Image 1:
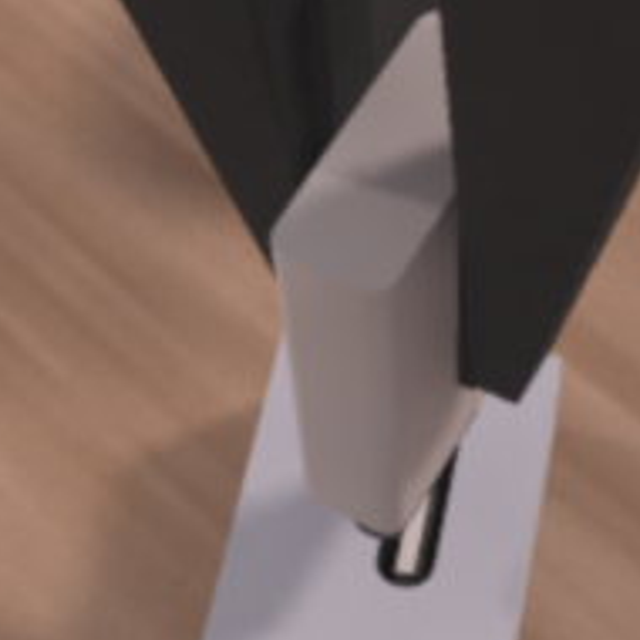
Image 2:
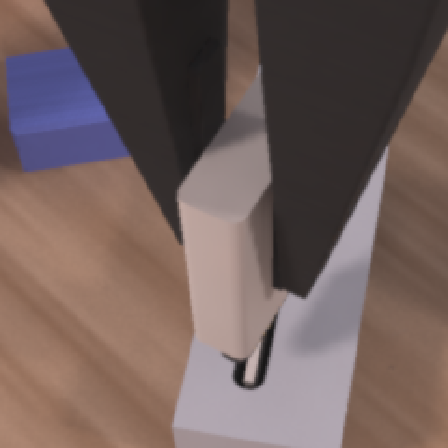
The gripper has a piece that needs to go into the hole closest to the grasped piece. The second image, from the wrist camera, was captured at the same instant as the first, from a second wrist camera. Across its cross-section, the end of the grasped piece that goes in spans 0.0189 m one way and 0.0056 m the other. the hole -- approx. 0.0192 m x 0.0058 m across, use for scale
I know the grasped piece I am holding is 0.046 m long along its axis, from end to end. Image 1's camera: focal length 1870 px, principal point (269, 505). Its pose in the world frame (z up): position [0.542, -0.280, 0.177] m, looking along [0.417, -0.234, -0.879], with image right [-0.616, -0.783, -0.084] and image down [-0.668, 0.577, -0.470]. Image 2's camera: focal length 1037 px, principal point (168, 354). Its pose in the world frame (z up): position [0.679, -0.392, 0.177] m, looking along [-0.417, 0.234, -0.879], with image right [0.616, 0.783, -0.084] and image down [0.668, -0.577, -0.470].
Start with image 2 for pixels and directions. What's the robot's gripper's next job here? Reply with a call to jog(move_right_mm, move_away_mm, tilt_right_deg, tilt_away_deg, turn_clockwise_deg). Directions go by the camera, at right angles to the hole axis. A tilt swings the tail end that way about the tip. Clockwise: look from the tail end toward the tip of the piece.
jog(0.0, 0.0, 0, 0, -18)
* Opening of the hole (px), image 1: (418, 500)
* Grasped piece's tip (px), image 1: (416, 458)
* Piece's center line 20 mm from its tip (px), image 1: (413, 343)
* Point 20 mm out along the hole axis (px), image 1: (415, 394)
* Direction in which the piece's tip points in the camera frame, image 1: [0.08, 0.47, 0.88]
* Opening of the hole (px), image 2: (256, 342)
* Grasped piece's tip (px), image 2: (256, 318)
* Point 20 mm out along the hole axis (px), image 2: (255, 282)
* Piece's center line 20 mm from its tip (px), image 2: (254, 253)
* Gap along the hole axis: 8.5 mm
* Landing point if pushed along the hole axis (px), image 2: (256, 342)
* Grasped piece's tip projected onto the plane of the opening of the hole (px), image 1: (418, 500)
